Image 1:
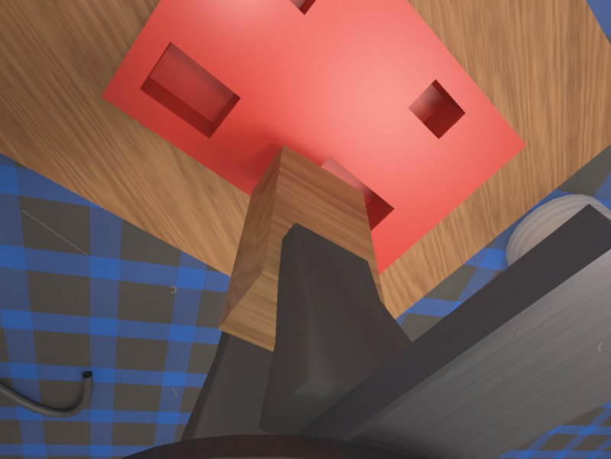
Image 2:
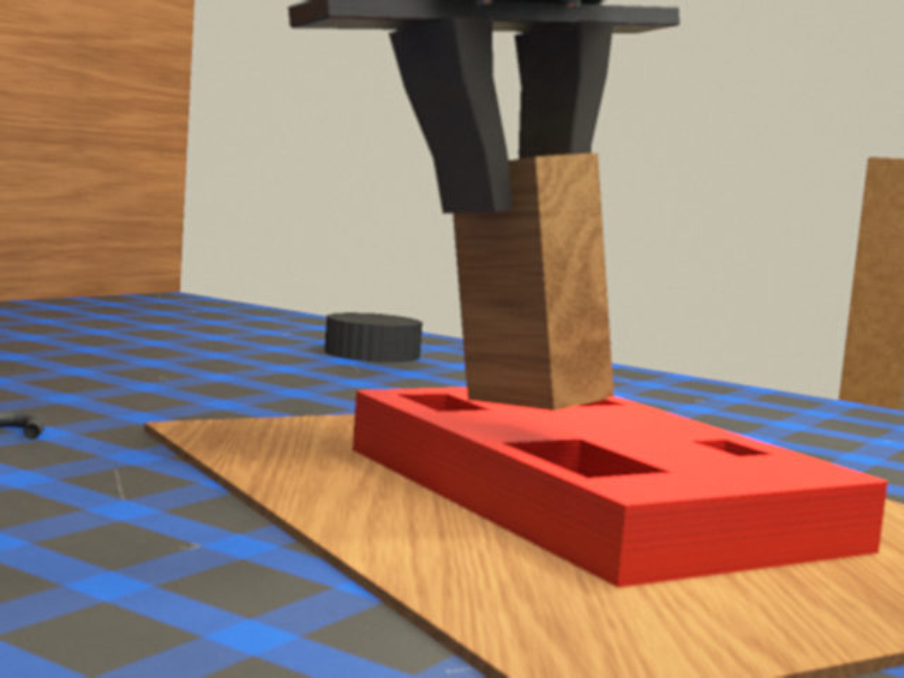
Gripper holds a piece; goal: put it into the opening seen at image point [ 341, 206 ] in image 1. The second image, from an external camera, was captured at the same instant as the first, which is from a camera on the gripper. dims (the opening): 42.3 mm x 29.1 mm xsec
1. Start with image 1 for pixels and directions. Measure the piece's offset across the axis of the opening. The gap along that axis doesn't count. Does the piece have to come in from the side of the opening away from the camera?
No
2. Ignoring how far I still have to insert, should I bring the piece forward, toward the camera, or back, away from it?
I should bring it back.
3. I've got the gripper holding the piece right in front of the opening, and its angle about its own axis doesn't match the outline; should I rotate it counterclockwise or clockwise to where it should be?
Rotate it 9° clockwise.
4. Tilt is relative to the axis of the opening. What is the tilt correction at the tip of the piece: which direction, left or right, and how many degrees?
Left, 9°
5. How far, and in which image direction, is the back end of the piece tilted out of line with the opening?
9° to the left
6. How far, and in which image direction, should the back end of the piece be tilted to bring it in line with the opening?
9° to the right
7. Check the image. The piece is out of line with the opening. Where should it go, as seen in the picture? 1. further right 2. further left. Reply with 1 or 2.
1
